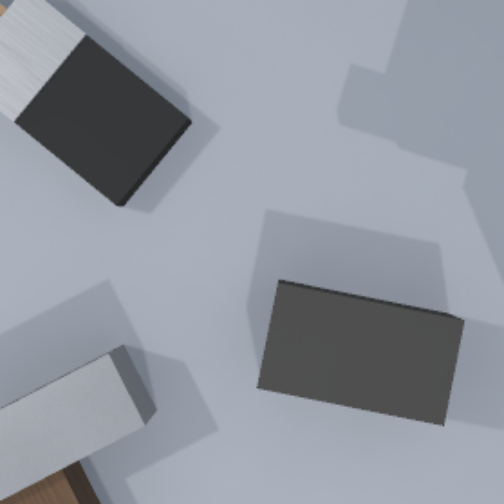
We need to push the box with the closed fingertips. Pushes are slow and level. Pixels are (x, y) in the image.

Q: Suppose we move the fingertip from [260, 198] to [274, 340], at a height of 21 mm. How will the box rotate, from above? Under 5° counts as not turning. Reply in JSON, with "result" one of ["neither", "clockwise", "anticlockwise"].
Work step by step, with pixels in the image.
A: In the image, it goes mostly down.
The center of mass is at [357, 349].
The push's line passes left of the center of mass.
Pushing down, left of the center of mass, turns it counterclockwise.
Answer: {"result": "anticlockwise"}
